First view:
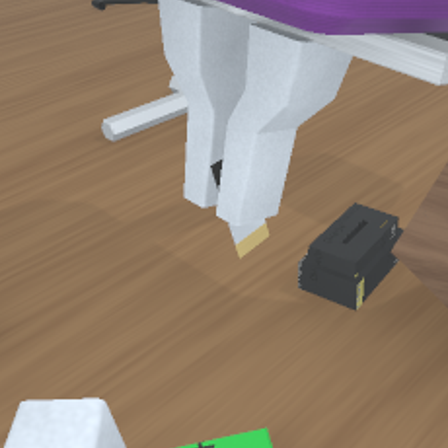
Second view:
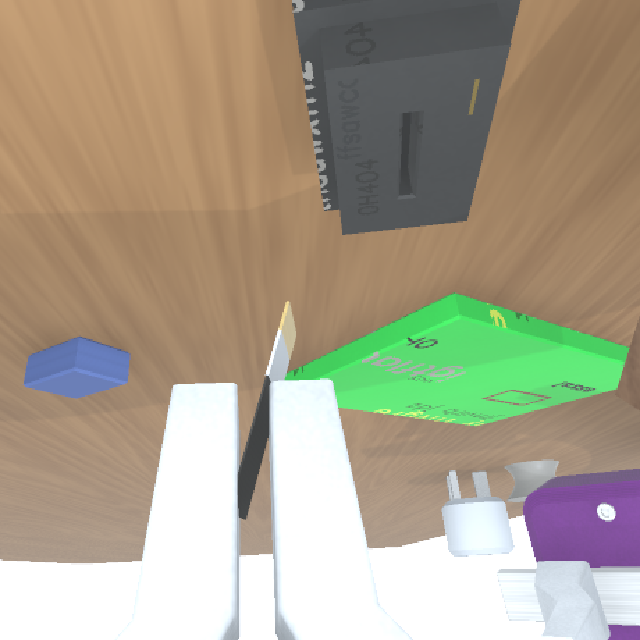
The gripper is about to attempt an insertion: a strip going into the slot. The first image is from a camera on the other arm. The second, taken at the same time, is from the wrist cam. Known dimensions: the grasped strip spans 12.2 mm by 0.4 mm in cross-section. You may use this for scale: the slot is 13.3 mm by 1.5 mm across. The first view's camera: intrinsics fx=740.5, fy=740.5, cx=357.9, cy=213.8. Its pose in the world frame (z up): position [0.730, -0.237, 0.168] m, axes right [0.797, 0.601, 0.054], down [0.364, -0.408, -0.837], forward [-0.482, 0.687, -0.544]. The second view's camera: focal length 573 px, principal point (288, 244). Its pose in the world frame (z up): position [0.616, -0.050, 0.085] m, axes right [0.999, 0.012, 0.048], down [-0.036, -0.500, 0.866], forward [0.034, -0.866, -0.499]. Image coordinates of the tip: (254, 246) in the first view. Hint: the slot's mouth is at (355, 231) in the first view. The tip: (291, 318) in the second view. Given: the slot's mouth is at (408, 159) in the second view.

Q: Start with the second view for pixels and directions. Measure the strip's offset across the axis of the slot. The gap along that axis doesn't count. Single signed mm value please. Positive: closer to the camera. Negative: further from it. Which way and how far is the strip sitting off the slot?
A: -26.8
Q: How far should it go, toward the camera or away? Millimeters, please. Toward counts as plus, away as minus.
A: +26.8 mm
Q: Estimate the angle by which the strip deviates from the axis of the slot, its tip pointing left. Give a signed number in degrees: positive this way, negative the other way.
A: -18
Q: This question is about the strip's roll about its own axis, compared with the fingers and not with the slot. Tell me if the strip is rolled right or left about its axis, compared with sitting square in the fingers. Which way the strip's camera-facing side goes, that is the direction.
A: Left
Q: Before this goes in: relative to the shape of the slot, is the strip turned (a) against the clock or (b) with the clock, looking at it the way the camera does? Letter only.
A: b
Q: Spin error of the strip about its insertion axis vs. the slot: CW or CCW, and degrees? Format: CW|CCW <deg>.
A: CW 3
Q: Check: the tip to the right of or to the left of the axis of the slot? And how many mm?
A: Left, 15.4 mm
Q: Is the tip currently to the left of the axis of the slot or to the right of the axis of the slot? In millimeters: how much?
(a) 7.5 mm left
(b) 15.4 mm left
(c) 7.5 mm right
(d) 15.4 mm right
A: b
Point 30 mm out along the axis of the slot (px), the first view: (361, 136)
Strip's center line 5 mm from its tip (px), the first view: (249, 229)
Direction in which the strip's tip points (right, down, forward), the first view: [0.21, 0.89, 0.40]
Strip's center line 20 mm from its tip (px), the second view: (250, 467)
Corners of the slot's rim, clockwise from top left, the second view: (403, 115), (420, 112), (413, 196), (399, 198)
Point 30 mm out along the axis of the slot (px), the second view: (471, 481)
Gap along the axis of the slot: 4.6 mm
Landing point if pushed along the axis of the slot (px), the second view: (290, 288)
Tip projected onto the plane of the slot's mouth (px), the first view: (255, 260)
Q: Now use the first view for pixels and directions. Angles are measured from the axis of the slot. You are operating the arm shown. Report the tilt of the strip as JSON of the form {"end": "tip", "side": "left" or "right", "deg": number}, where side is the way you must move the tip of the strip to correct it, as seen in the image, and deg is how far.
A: {"end": "tip", "side": "left", "deg": 15}
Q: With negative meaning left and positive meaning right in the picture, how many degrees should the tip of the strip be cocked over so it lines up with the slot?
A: -15°
